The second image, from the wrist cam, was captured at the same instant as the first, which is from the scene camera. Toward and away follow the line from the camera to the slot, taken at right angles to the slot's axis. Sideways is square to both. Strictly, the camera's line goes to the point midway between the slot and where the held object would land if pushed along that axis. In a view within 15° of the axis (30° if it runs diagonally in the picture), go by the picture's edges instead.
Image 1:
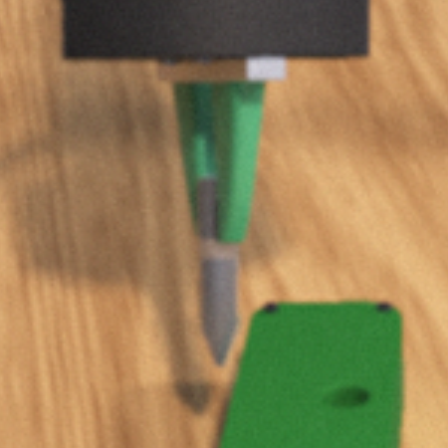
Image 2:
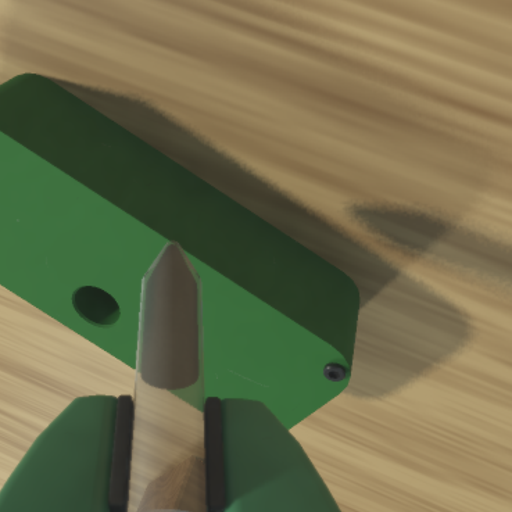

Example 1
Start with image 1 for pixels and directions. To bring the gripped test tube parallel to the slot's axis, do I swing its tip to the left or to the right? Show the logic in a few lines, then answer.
Tip at (220, 366)
30 mm back along its center line: (218, 258)
If it were straight, that would be at (212, 269)
The difference has a component of 5.1 px to the right
At about 3.66 px/mm, that's 5.1 / 3.66 = 1.4 mm
Its tail end leans asin(1.4 / 30) = 3° that way, so its tip points to the left
Answer: right

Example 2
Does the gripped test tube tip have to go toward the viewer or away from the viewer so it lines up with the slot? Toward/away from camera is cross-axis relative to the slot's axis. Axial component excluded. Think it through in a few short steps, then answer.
Image 1: tip at (220, 366), slot at (345, 396)
Image 2: tip at (172, 245), slot at (96, 307)
Let g be the gap along the axis, d the offset away from image 1's camera, and s the offset to the right in image 1
s ≈ -34.0 mm
In image 1 it looks 9.7 mm out along the axis: 0.88 g + 0.48 d + 0.01 s = 9.7
In image 2 it looks 5.5 mm across the axis (right is positive): 0.99 d + 0.17 s = 5.5
Solving: g = 5.2 mm, d = 11.4 mm
Answer: toward

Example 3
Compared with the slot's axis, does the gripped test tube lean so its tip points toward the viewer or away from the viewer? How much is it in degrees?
toward, 21°

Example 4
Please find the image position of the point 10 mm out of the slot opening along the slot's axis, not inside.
(344, 363)

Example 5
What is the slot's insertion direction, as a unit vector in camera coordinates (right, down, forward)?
[0.04, 0.90, 0.44]

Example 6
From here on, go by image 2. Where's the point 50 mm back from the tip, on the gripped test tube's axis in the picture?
(166, 501)

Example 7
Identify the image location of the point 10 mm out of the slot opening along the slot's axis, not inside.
(77, 333)

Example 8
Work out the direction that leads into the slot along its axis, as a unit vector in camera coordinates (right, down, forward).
[0.34, -0.58, 0.74]

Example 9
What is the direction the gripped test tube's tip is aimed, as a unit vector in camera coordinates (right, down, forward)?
[0.02, -0.74, 0.67]

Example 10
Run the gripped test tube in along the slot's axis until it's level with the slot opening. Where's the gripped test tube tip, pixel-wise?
(181, 231)

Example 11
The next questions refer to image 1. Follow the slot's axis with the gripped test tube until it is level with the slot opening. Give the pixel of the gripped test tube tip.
(221, 383)

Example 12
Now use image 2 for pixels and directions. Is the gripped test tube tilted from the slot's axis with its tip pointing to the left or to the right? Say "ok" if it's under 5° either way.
left

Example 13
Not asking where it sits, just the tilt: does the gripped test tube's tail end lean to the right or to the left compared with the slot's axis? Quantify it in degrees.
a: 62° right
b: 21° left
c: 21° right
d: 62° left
c
